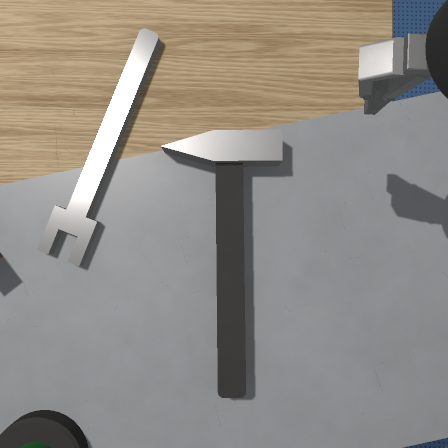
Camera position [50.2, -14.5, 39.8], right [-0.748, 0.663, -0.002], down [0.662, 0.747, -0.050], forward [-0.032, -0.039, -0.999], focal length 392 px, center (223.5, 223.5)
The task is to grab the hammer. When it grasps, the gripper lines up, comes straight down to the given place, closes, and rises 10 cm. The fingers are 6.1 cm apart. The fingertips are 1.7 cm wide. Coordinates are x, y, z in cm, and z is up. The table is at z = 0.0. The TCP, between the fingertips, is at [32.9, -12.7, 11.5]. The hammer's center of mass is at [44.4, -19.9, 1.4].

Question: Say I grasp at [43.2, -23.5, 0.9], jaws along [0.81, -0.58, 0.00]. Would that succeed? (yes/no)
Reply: no
